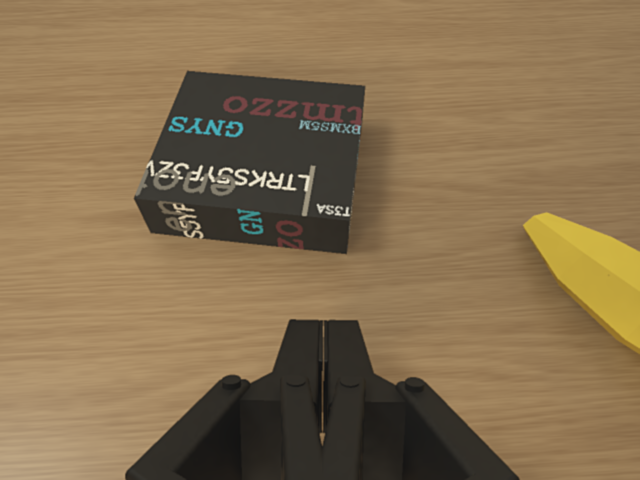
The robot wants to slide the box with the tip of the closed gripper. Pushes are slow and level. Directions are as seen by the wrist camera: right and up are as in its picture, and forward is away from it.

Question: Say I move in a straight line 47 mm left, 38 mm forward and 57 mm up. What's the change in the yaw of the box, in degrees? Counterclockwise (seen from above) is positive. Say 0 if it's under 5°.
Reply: -16
